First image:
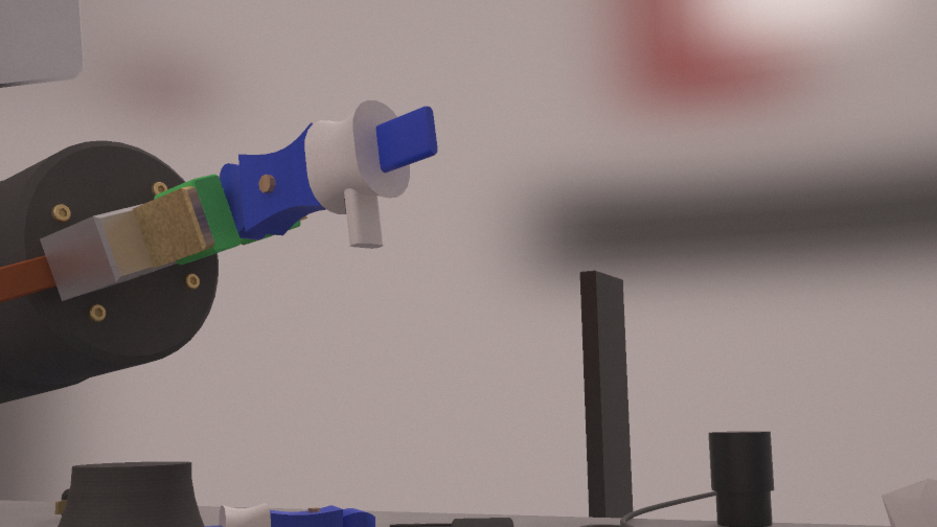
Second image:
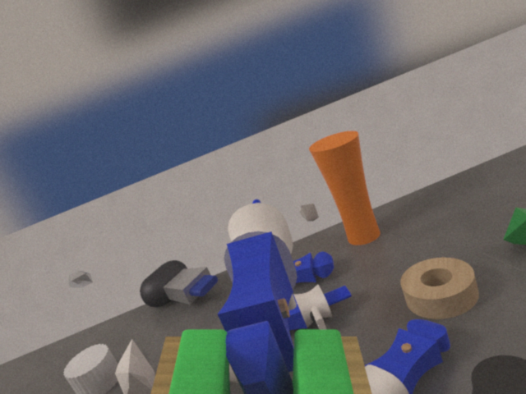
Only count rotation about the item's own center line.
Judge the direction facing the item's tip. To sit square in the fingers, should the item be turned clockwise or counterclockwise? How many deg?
counterclockwise, 18°
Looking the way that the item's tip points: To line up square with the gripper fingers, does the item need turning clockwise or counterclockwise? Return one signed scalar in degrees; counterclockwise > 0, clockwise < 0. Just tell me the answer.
-18
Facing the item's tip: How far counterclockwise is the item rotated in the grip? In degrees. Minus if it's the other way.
-18
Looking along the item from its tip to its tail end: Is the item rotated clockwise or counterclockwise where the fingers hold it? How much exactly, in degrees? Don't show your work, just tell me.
clockwise, 18°
